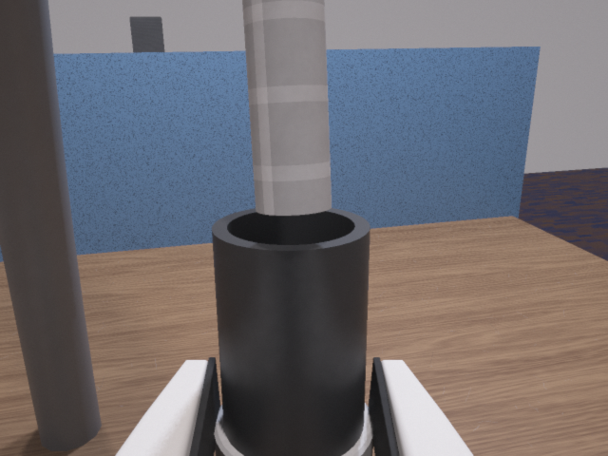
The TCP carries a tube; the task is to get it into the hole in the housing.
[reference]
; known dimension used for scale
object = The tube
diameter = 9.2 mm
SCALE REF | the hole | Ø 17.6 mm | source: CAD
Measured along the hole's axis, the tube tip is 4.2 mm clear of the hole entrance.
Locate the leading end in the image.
[293, 208]
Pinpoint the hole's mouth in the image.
[291, 224]
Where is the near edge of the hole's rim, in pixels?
[291, 245]
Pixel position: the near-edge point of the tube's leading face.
[293, 215]
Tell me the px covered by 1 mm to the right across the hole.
7.3
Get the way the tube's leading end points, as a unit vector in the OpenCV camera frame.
[0.05, 0.98, 0.20]
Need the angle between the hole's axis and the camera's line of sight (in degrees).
74 deg
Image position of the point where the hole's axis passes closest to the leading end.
[290, 194]
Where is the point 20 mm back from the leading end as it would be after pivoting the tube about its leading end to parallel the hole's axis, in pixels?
[291, 32]
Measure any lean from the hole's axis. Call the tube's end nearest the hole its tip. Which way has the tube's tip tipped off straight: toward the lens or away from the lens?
Toward the lens, by 5°.
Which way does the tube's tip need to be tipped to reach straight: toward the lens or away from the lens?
Away from the lens, by 5°.
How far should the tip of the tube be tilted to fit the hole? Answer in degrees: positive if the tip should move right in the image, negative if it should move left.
-2°
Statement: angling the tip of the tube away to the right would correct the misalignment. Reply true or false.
false
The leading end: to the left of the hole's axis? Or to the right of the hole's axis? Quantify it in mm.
Right, 0.4 mm
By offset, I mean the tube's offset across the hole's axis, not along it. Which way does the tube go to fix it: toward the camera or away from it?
Away from the camera, 7.4 mm.
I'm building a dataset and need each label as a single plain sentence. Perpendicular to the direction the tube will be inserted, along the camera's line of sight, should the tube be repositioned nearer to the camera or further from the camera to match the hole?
It should be repositioned further from the camera.
